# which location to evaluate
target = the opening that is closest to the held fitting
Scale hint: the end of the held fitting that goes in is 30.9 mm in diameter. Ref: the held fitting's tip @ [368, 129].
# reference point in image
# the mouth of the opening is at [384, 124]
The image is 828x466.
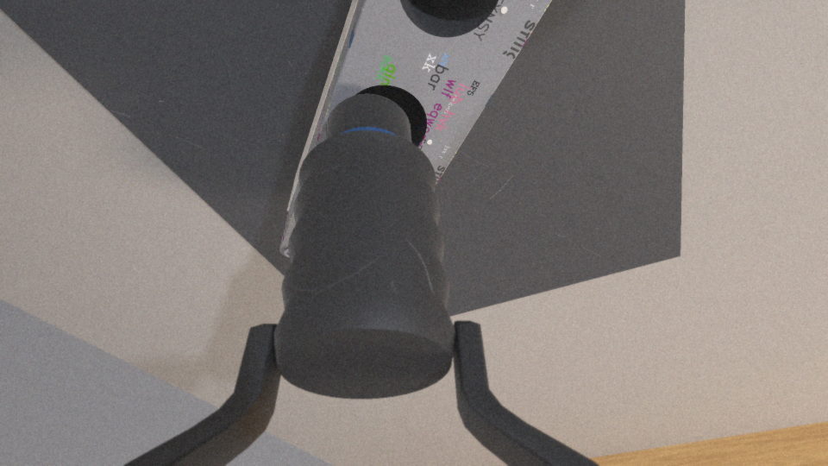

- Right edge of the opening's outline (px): [426, 128]
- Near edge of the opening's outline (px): [387, 85]
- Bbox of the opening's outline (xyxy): [342, 85, 427, 159]
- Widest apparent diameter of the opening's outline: 85 px
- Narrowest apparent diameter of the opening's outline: 74 px
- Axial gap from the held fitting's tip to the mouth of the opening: 0.29 cm
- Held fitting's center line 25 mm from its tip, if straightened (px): [365, 170]
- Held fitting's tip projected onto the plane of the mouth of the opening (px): [369, 124]
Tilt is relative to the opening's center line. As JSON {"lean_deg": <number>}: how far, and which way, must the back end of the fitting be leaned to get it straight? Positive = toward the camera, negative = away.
{"lean_deg": 4}
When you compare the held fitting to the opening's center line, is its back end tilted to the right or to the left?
Right
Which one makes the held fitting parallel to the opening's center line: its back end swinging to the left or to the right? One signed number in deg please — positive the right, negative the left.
-2
